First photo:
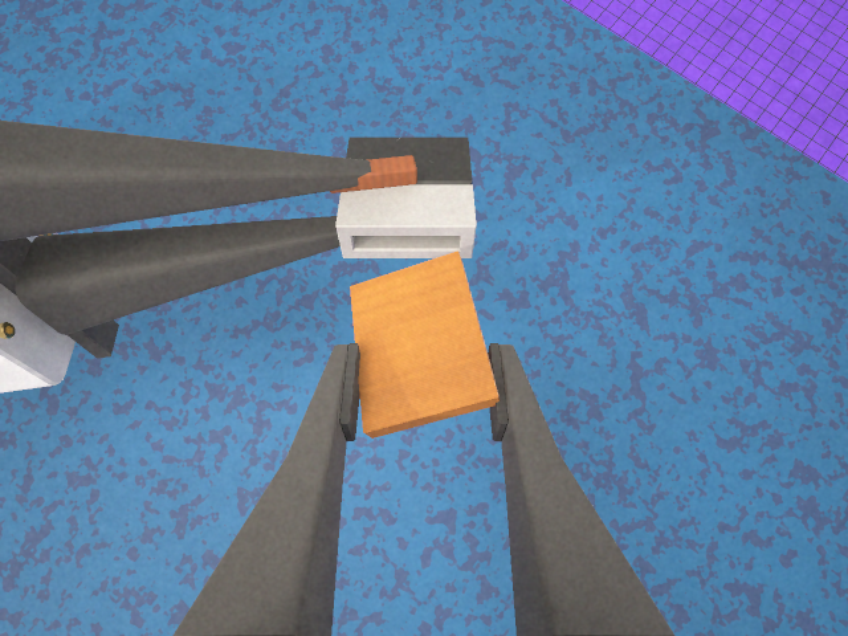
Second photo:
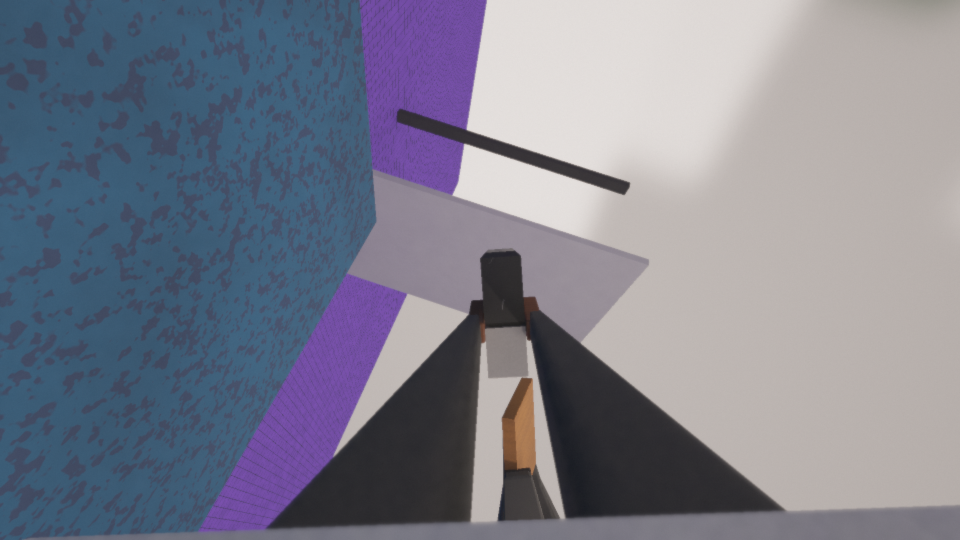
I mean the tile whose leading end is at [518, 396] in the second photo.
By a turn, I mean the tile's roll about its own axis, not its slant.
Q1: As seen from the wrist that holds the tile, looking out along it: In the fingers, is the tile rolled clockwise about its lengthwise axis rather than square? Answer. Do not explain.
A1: No

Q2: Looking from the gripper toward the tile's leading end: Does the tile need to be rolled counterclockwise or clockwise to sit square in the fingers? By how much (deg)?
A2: Clockwise, 17°

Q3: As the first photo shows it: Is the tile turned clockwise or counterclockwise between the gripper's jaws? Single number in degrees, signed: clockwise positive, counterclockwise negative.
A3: -17
